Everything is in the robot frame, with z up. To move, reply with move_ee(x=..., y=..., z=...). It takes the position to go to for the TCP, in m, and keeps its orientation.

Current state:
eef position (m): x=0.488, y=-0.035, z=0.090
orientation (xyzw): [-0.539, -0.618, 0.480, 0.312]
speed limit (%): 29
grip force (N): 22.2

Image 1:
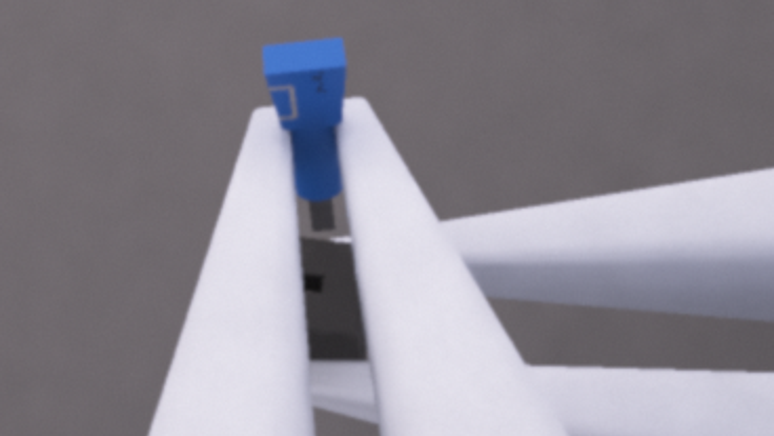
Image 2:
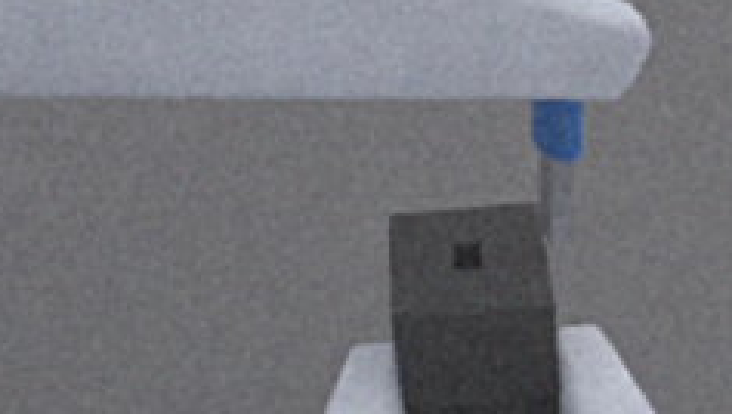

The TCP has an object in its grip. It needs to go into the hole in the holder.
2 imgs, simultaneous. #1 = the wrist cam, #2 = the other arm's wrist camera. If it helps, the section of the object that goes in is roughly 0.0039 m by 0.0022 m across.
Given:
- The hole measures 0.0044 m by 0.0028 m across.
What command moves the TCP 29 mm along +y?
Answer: move_ee(x=0.488, y=-0.006, z=0.090)
